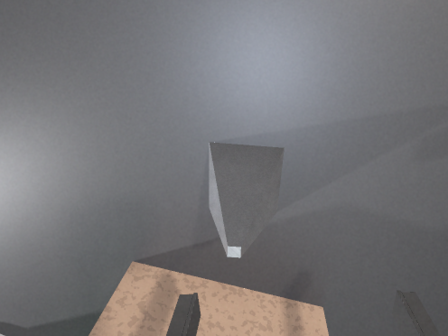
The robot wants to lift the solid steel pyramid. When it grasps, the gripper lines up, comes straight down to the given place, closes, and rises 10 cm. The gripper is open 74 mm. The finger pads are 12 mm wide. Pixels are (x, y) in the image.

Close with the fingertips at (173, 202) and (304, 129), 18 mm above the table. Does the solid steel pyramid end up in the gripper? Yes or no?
No
